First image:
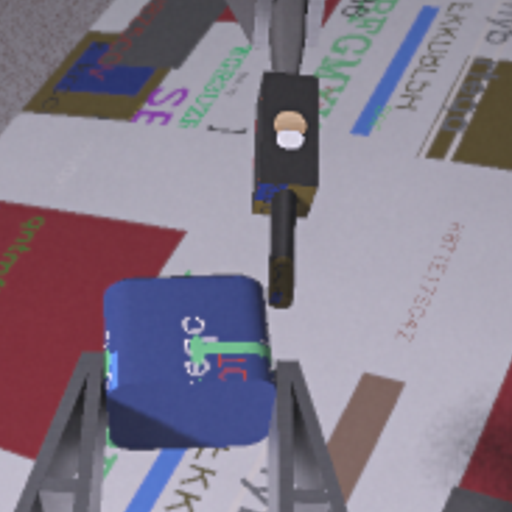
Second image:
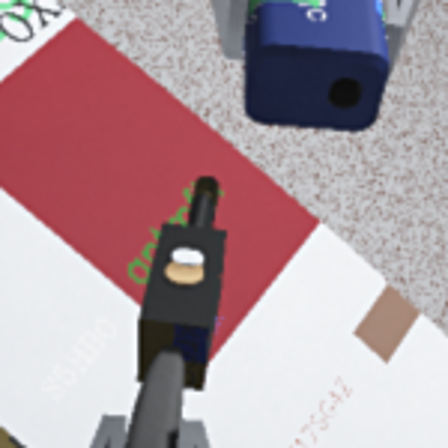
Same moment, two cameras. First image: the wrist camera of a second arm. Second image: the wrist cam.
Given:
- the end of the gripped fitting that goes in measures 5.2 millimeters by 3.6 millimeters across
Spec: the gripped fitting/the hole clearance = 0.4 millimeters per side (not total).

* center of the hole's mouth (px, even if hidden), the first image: (151, 305)
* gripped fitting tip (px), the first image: (280, 302)
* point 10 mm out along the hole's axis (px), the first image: (148, 244)
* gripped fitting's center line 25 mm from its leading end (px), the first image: (285, 151)
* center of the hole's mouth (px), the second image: (345, 93)
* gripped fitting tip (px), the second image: (207, 189)
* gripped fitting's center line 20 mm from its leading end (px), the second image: (189, 275)
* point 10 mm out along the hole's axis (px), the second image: (349, 144)
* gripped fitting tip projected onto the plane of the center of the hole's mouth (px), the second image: (208, 144)
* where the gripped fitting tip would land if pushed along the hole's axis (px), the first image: (287, 355)
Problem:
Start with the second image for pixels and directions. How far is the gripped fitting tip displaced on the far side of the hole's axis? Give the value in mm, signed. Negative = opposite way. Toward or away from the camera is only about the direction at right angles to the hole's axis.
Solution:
10.7
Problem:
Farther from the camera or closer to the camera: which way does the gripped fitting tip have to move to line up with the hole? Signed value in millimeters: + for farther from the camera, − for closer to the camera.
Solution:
-10.7
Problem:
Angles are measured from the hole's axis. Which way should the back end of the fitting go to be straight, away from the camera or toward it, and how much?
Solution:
Away from the camera, 16 degrees.
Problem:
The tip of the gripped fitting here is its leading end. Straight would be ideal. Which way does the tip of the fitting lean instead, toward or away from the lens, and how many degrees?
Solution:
Away from the lens, 16°
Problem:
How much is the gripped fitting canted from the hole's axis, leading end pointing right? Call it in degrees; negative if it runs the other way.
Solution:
5
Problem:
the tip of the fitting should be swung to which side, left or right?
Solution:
left
